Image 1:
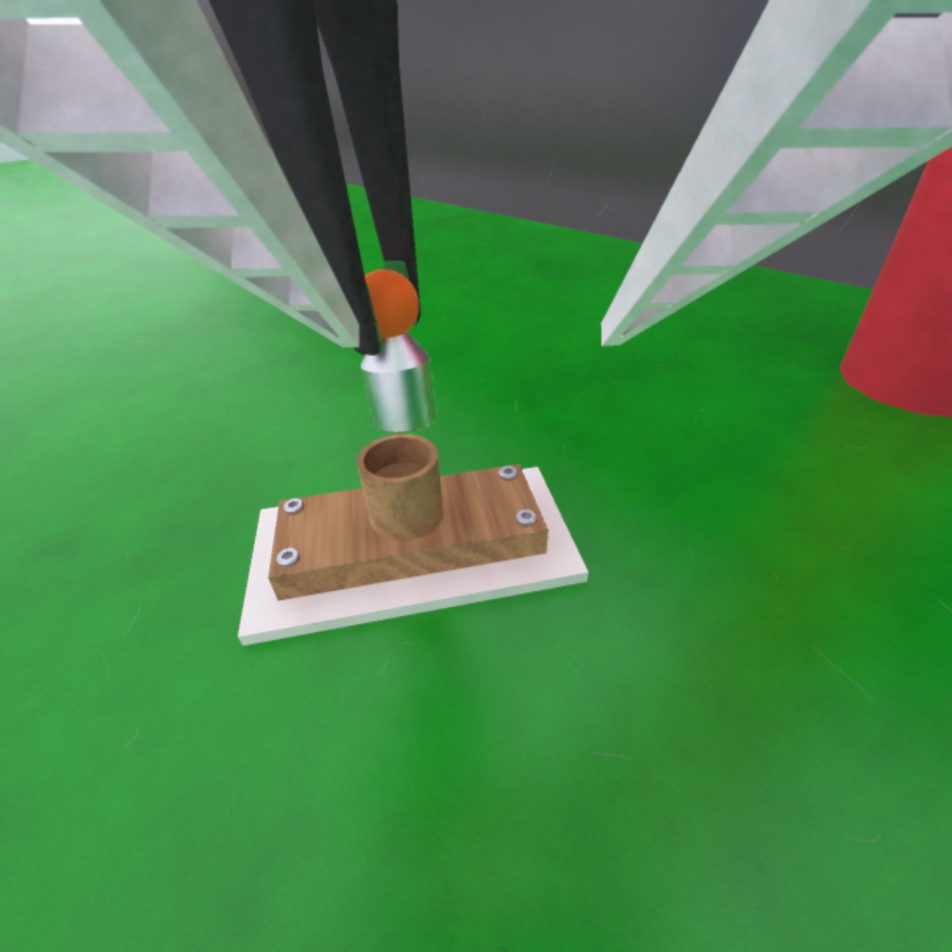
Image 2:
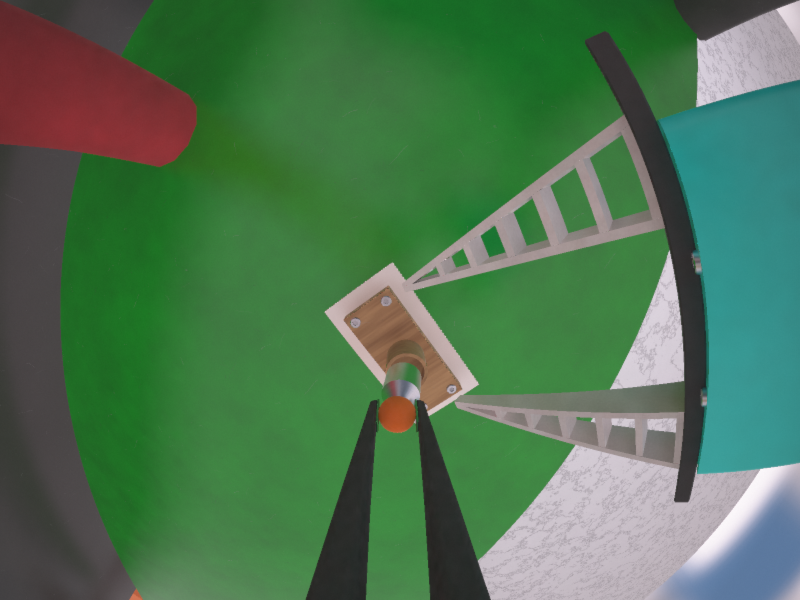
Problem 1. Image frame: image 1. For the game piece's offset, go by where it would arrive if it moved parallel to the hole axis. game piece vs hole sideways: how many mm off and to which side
3.8 mm, right
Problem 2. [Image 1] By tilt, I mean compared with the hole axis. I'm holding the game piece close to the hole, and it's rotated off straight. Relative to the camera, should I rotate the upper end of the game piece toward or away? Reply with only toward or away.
toward
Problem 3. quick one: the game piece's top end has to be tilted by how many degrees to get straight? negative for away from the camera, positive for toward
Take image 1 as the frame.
+9°
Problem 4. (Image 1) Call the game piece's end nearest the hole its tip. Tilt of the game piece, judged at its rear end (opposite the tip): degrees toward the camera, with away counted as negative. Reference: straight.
-9°
